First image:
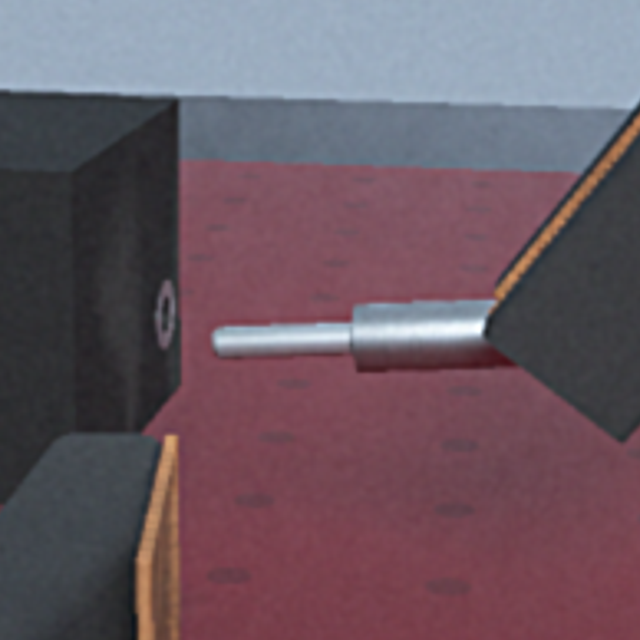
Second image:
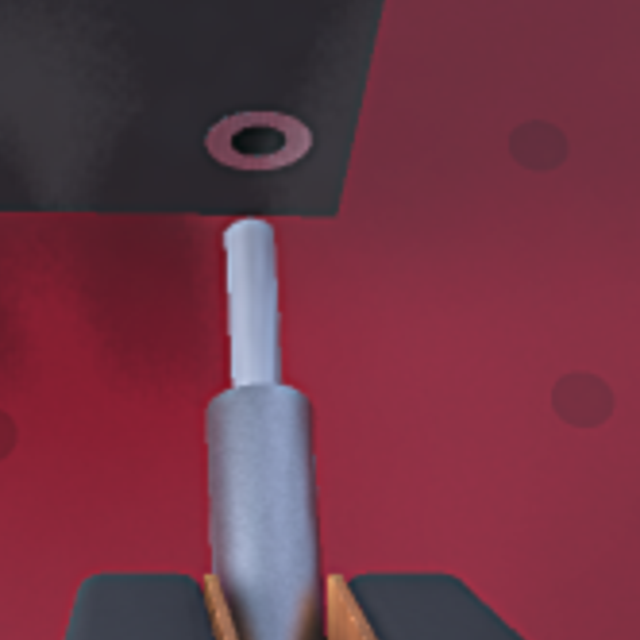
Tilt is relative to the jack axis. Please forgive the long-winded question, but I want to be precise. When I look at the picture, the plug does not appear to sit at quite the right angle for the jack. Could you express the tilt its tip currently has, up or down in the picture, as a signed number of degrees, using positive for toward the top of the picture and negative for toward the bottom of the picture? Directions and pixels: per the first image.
-6°
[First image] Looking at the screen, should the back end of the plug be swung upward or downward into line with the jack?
downward
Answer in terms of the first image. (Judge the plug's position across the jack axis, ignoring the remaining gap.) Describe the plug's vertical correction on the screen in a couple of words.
Move it up
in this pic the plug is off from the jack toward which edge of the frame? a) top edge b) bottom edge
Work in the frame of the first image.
b
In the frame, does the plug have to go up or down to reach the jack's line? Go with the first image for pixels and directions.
It has to go up in the frame.
